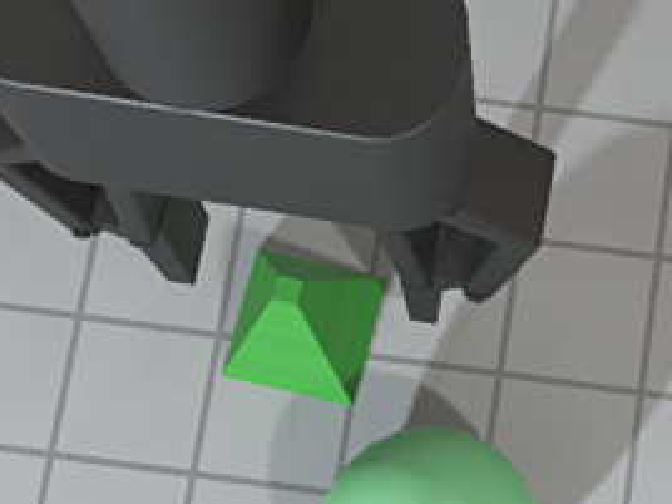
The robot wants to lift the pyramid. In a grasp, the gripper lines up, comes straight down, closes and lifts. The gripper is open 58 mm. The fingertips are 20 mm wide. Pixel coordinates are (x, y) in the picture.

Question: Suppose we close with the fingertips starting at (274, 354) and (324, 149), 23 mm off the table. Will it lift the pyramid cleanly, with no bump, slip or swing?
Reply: Yes.
